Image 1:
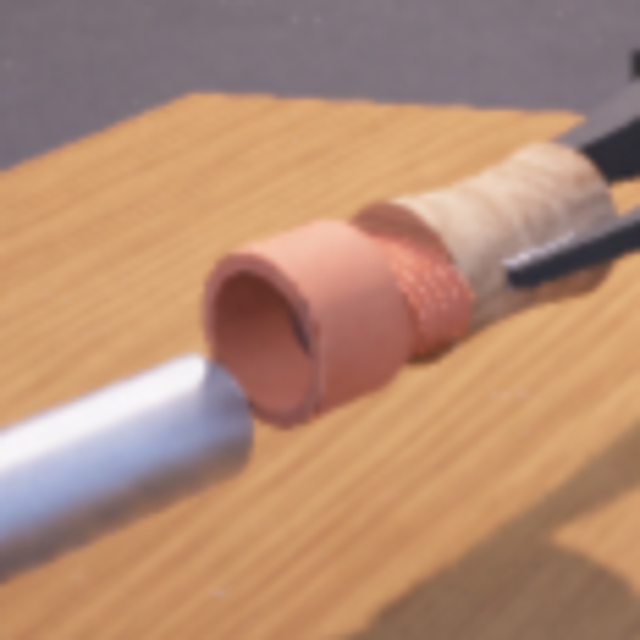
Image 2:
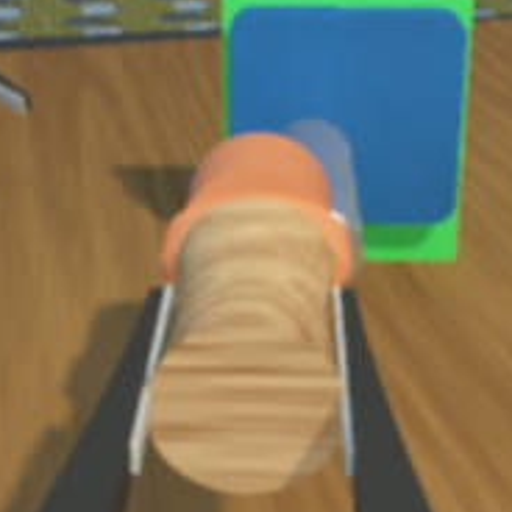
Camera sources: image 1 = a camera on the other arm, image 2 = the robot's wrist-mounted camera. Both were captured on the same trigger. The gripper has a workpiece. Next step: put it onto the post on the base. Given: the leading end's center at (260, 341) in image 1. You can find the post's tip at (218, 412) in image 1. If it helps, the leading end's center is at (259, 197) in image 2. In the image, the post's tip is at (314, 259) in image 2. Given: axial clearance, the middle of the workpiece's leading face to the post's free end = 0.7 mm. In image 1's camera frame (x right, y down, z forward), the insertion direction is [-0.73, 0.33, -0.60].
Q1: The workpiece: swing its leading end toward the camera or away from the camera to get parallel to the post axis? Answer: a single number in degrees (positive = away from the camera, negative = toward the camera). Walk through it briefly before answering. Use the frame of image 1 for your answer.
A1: Leading end at (260, 341)
50 mm back along its center line: (478, 253)
If it were straight, that would be at (478, 253)
The difference has a component of 0.0 px away from the camera
At about 4.18 px/mm, that's 0.0 / 4.18 = 0.0 mm
Its tail end leans asin(0.0 / 50) = 0° that way
Final answer: 0

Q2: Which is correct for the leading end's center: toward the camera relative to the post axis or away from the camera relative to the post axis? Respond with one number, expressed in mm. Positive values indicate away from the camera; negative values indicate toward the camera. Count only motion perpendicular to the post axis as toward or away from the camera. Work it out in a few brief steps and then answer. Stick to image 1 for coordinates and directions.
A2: Image 1: leading end at (260, 341), post at (218, 412)
Image 2: leading end at (259, 197), post at (314, 259)
Let g be the gap along the axis, d the offset away from image 1's camera, and s the offset downward in image 1
s ≈ -7.7 mm
In image 1 it looks 10.2 mm out along the axis: 0.82 g - 0.57 d - 0.01 s = 10.2
In image 2 it looks -10.6 mm across the axis (right is positive): 0.86 d - 0.51 s = -10.6
Solving: g = 0.6 mm, d = -16.9 mm
Final answer: -16.9

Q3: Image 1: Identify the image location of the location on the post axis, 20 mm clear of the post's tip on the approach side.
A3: (308, 373)

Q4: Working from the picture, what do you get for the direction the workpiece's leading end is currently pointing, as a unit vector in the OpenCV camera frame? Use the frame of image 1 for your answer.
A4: [-0.73, 0.33, -0.60]

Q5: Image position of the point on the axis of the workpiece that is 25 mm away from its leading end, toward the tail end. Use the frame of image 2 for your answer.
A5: (256, 255)

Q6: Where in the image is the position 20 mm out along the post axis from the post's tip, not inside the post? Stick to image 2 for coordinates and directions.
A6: (316, 310)

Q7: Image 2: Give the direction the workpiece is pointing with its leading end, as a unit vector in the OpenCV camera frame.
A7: [0.01, -0.32, 0.95]

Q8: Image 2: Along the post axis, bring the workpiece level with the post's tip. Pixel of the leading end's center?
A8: (260, 196)

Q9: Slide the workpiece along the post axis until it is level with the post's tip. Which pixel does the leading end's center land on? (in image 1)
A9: (257, 343)
